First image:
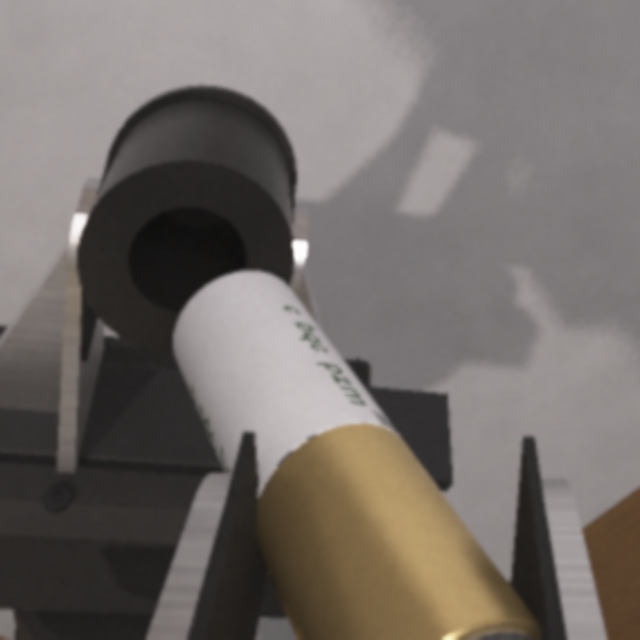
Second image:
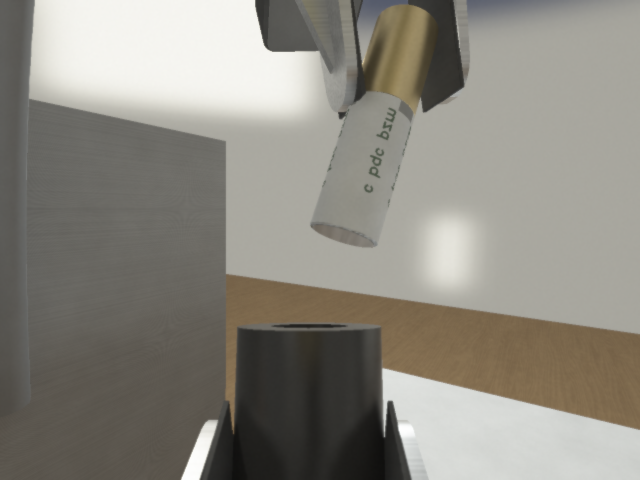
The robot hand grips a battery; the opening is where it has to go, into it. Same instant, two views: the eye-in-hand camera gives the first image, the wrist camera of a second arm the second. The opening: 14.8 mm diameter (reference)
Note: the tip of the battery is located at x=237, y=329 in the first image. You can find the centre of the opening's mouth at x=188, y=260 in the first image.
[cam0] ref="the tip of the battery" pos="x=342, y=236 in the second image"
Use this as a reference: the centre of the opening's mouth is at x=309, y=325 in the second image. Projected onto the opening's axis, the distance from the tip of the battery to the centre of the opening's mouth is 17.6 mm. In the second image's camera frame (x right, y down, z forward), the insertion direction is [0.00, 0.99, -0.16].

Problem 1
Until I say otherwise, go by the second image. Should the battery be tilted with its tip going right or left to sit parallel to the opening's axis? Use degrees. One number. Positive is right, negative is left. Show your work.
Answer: Tip at x=342, y=236
50 mm back along its center line: x=407, y=29
If it were straight, that would be at x=340, y=15
The difference has a component of 67.0 px right
At about 4.47 px/mm, that's 67.0 / 4.47 = 15.0 mm
Its rear end leans asin(15.0 / 50) = 17° that way, so its tip points left
Answer: 17
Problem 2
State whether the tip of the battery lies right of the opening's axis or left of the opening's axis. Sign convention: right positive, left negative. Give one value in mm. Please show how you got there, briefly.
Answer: Tip at x=342, y=236, opening at x=309, y=325
Gap along the axis ≈ 17.6 mm
Pushed straight in, it lands at x=343, y=325
Its miss has a component of 34.1 px right
Scale that way ≈ 5.17 px/mm
Offset = 34.1 / 5.17 = 6.6 mm
Answer: 6.6
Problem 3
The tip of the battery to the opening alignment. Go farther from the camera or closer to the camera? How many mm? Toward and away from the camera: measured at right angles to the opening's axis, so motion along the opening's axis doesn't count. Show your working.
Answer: The second image: tip at x=342, y=236, opening at x=309, y=325
The first image: tip at x=237, y=329, opening at x=188, y=260
Let g be the gap along the axis, d the offset away from the second image's camera, and s the offset to the right in the second image
s ≈ 6.6 mm
In the second image it looks 17.6 mm out along the axis: 1.0 g + 0.05 d = 17.6
In the first image it looks 6.6 mm out along the axis: 0.43 g - 0.9 d = 6.6
Solving: g = 17.5 mm, d = 1.1 mm
Answer: 1.1 mm closer
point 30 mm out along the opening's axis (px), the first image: x=163, y=396
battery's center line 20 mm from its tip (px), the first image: x=299, y=436
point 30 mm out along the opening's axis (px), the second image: x=310, y=176
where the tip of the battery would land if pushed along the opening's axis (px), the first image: x=241, y=260
